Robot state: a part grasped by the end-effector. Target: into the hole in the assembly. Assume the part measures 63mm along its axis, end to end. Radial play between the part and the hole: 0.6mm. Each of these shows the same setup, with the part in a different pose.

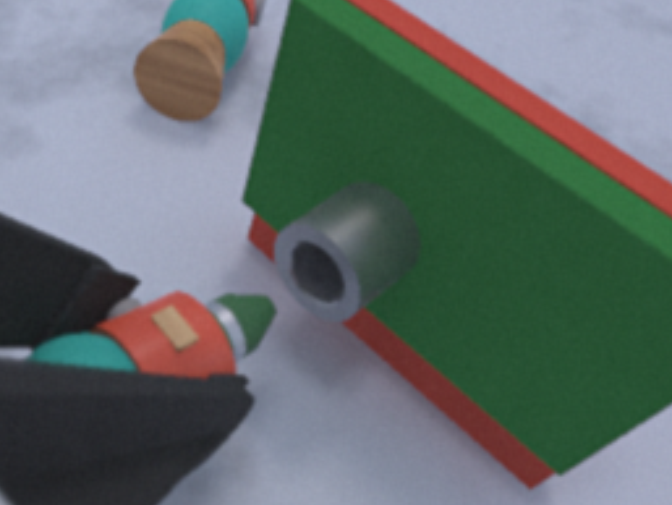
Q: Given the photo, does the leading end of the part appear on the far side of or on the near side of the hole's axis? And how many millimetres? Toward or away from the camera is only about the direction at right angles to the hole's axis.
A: far side, 2 mm

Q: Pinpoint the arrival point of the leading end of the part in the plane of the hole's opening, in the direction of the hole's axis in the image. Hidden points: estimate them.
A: (308, 276)

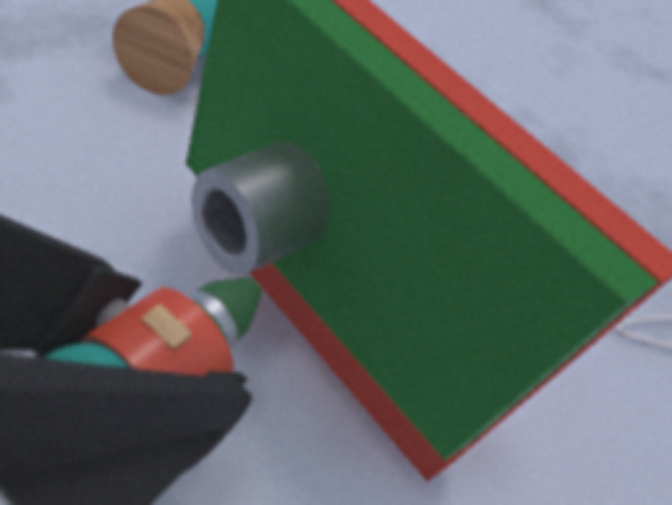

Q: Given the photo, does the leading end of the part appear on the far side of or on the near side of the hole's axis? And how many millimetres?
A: near side, 4 mm

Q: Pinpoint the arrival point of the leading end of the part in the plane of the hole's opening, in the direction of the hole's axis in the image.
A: (260, 283)

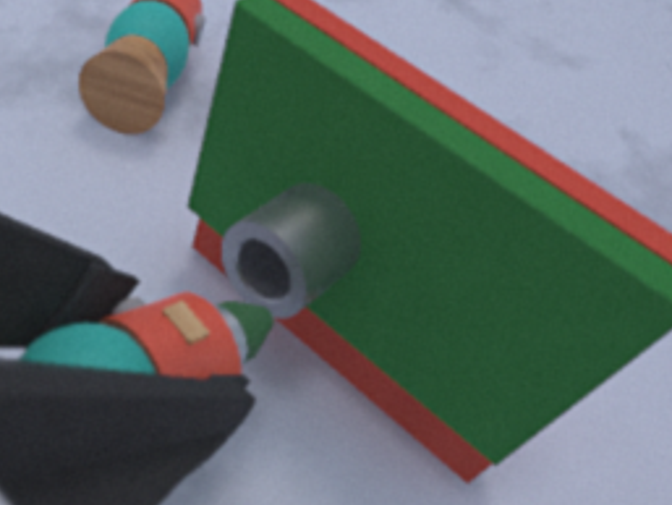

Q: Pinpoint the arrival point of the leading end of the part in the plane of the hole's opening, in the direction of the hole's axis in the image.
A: (283, 303)

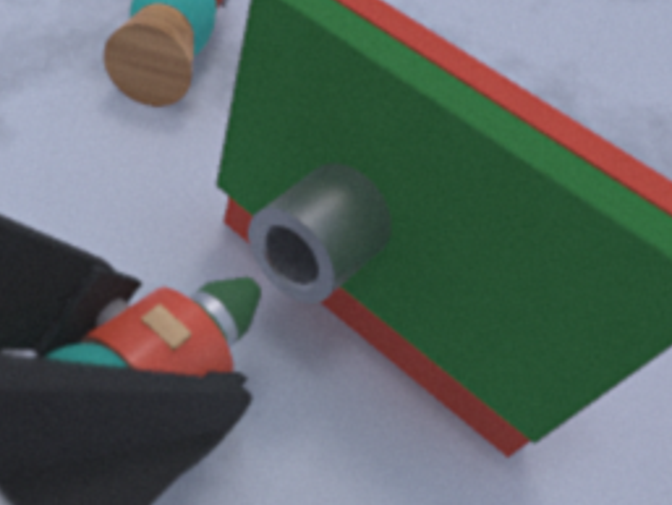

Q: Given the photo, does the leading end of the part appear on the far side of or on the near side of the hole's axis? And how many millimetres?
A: 0 mm

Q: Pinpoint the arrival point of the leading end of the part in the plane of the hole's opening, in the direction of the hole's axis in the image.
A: (289, 257)
